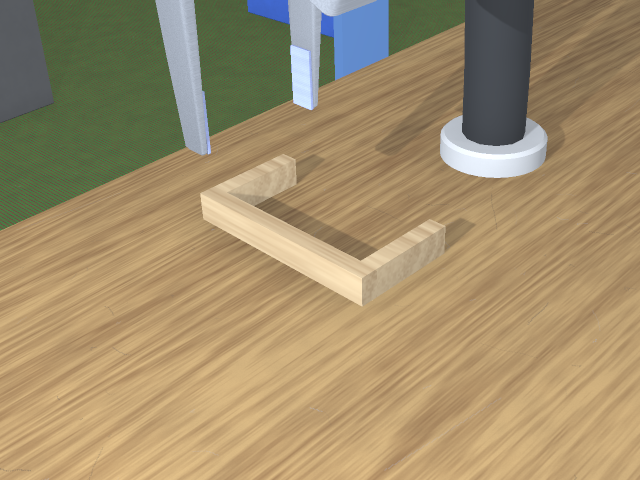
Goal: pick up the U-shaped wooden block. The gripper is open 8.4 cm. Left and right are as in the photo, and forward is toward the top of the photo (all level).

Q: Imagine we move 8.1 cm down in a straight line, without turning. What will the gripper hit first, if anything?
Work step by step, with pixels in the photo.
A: Path of the gripper's tip: (254, 127) to (263, 233)
Height above the table: 11.3 cm to 3.2 cm
Nothing is in the way.
Answer: Nothing
